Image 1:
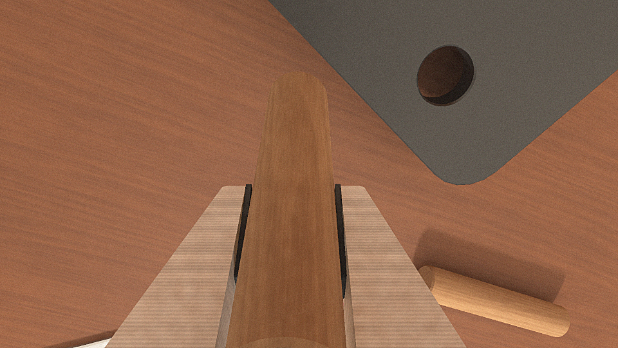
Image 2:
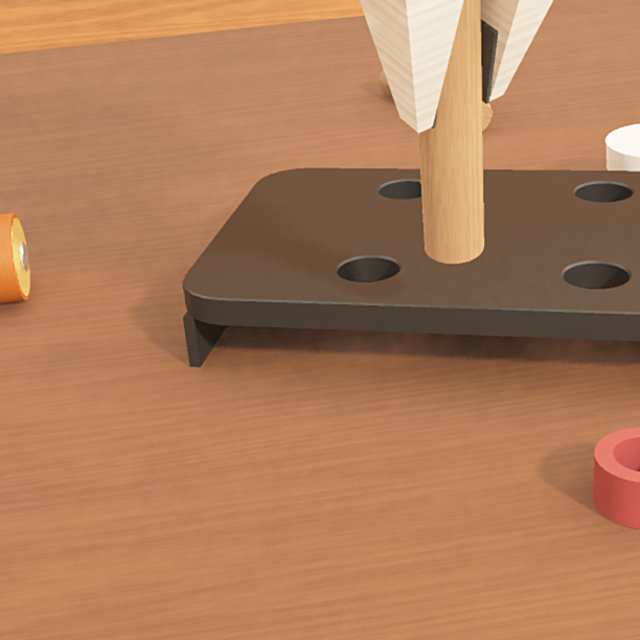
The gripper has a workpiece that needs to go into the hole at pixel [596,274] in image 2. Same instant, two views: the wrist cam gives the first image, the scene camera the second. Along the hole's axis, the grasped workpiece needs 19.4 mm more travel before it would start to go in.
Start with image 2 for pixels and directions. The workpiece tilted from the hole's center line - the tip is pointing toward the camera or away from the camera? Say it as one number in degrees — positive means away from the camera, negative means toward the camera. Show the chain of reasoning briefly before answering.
If it were straight, the workpiece would be seen about 67° from end-on
It's seen about 55° from end-on
Its tail end leans 67 - 55 = 12° toward the camera, so its tip points away from the camera
Final answer: 12
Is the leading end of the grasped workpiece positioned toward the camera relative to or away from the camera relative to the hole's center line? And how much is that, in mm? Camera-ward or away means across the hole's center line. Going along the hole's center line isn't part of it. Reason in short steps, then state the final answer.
Image 2: tip at (454, 248), hole at (596, 274)
Image 1: tip at (297, 98), hole at (446, 76)
Let g be the gap along the axis, d the offset away from image 2's camera, and s the offset to the right in image 2
s ≈ -33.5 mm
In image 2 it looks 5.2 mm out along the axis: 0.91 g + 0.41 d + 0.02 s = 5.2
In image 1 it looks 20.4 mm across the axis (down is positive): -0.98 d + 0.21 s = 20.4
Solving: g = 19.1 mm, d = -28.0 mm
Final answer: 28.0 mm toward
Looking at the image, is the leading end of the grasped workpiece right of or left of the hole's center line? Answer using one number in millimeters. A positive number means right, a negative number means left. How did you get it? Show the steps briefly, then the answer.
Tip at (454, 248), hole at (596, 274)
Gap along the axis ≈ 19.4 mm
Pushed straight in, it lands at (456, 325)
Its miss has a component of 139.7 px left
Scale that way ≈ 4.17 px/mm
Offset = 139.7 / 4.17 = 33.5 mm
Final answer: -33.5
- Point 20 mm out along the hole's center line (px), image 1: (480, 95)
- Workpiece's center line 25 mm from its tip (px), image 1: (295, 156)
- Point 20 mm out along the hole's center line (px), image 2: (599, 199)
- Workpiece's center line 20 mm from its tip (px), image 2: (451, 172)
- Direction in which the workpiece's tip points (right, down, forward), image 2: [0.09, 0.75, 0.66]
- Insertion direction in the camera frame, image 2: [0.07, 0.87, 0.49]
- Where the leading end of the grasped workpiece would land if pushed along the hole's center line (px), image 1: (289, 77)
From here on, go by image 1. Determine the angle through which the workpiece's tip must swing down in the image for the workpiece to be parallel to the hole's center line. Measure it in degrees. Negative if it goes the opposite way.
9
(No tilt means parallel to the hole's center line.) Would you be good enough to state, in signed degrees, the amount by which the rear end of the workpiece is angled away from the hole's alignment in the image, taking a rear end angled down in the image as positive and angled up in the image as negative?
+9°
